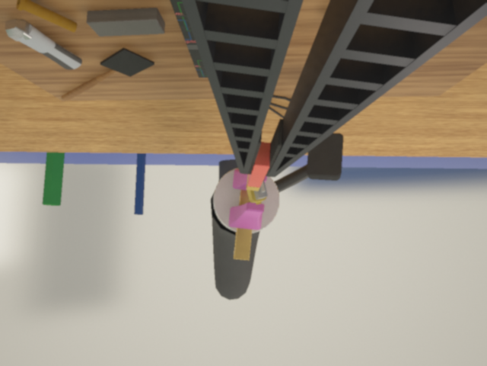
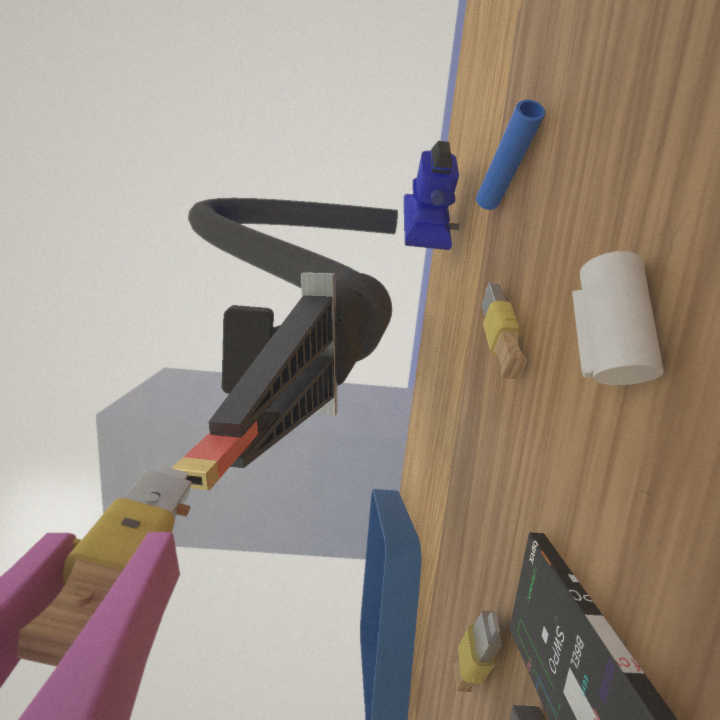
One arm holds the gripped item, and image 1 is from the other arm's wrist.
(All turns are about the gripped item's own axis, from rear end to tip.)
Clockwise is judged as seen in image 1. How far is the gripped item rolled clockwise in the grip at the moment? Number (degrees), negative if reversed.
-19

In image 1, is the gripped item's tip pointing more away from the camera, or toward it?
toward

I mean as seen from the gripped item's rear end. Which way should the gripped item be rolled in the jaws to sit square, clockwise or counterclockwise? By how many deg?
19° counterclockwise
